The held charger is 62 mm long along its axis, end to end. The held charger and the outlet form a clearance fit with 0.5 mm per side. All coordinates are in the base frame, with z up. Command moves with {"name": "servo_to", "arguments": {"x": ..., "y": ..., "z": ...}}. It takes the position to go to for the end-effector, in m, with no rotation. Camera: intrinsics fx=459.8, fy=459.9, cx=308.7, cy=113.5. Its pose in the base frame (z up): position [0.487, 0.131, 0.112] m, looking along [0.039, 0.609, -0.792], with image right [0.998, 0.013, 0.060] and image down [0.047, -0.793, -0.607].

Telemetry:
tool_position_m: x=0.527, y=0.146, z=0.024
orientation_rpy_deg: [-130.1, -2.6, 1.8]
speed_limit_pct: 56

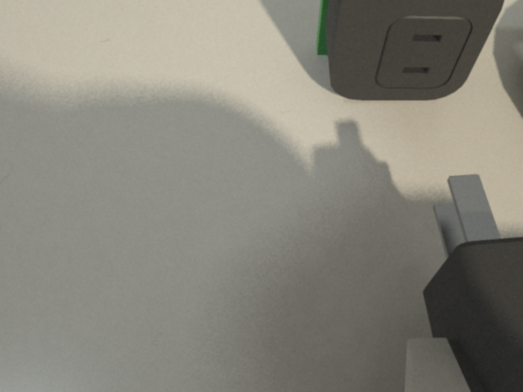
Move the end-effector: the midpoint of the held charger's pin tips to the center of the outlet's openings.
{"name": "servo_to", "arguments": {"x": 0.527, "y": 0.190, "z": 0.020}}
